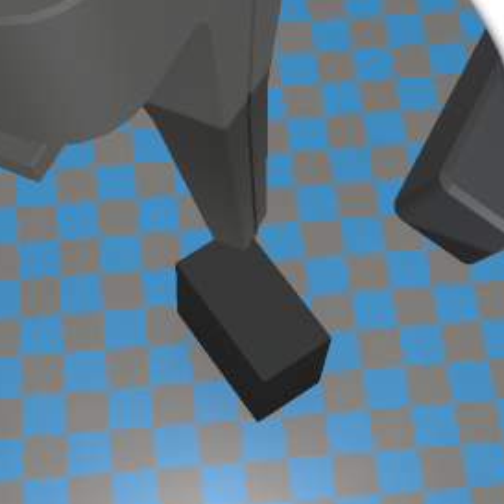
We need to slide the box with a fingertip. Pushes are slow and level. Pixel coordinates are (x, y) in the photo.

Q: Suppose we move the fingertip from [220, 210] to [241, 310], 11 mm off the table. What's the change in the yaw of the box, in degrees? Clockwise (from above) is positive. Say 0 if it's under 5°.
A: 0
